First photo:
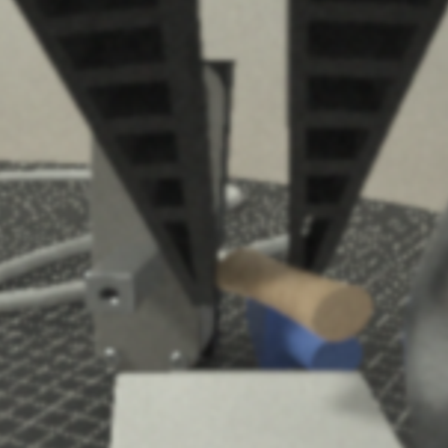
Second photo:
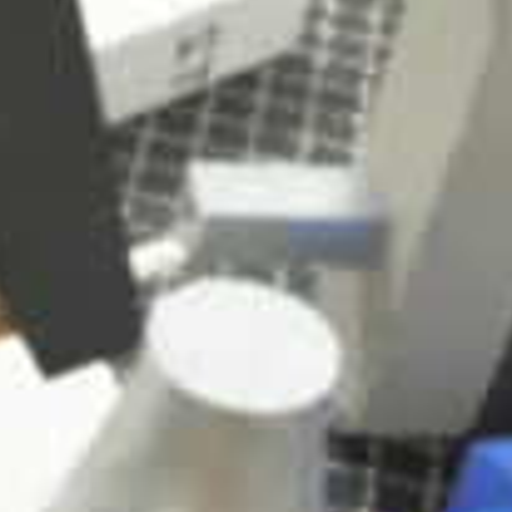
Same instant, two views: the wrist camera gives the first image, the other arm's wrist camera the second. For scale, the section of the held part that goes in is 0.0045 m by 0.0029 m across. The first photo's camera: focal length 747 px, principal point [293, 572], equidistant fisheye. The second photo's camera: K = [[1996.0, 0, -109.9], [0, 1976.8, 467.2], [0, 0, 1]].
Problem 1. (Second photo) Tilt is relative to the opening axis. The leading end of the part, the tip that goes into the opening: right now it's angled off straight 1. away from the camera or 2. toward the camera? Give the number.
1

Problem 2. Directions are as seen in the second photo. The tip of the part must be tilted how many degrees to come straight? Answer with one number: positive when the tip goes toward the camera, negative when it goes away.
+31°

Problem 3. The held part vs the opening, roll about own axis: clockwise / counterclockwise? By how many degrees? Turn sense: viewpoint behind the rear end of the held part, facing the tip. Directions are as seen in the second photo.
Unclear from this view: probably between 4 degrees counterclockwise and 42 degrees counterclockwise. A closer look or another angle would help.

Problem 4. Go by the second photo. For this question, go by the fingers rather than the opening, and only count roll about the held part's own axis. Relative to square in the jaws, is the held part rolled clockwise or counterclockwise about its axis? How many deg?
Unclear from this view: probably between 11 degrees counterclockwise and 49 degrees counterclockwise. I'd look again from closer, or from another side.

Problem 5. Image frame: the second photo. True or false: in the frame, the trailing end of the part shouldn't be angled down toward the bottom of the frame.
True

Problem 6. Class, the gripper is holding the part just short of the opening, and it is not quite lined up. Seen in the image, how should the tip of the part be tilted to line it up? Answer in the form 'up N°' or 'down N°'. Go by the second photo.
down 15°

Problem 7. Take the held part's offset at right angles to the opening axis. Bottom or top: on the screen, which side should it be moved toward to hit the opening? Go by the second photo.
top

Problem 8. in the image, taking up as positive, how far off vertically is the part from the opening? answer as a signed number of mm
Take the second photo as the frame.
-5.2 mm

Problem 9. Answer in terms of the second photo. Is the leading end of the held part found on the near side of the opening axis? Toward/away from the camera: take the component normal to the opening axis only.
Yes

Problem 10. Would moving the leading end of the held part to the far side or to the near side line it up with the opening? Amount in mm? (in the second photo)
Far side, 26.1 mm

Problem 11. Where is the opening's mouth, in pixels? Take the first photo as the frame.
[108, 294]

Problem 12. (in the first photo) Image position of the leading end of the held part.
[208, 256]

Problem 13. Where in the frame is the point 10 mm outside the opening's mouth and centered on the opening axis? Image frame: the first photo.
[93, 310]

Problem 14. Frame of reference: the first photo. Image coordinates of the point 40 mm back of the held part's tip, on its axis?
[308, 298]

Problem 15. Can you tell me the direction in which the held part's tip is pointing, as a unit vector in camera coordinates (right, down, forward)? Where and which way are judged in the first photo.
[-0.47, -0.51, 0.72]

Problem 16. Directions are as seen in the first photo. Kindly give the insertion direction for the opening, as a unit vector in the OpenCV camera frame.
[0.11, -0.63, 0.77]

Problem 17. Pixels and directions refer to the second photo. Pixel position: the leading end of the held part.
[173, 253]

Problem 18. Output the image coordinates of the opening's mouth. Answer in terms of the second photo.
[188, 213]

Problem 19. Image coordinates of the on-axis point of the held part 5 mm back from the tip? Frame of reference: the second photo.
[143, 263]

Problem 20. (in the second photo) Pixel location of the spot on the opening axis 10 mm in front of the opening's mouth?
[114, 210]

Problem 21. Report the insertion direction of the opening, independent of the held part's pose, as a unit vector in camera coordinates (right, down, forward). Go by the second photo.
[0.99, 0.02, 0.10]

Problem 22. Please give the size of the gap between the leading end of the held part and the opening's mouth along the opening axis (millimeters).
8.0 mm

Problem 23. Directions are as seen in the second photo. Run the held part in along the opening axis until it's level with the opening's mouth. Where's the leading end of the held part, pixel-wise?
[237, 255]

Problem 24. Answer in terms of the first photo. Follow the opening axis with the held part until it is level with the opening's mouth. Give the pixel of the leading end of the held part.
[217, 246]

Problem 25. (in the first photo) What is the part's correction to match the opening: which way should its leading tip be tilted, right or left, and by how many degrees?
Right, 34 degrees

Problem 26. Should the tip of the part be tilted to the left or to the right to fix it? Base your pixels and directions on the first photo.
The tip should be tilted to the right.
